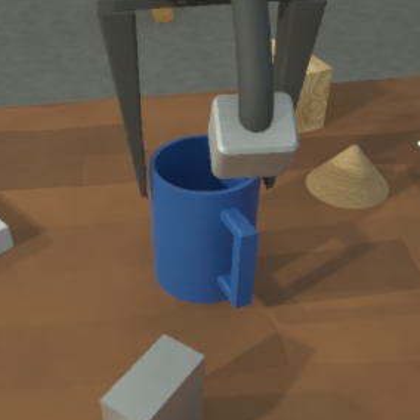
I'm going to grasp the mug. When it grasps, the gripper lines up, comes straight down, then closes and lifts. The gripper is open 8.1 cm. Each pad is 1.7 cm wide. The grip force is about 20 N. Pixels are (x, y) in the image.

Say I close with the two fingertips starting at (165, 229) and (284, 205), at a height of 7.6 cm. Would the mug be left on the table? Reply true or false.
false
